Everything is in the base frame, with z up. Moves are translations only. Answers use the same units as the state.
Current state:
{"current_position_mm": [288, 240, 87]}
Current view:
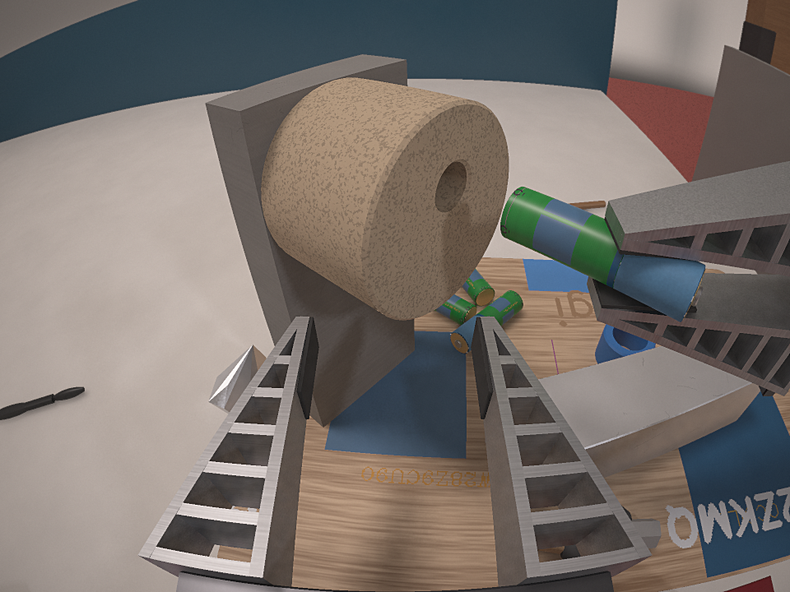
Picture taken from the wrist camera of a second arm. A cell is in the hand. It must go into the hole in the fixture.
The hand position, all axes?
[288, 240, 87]
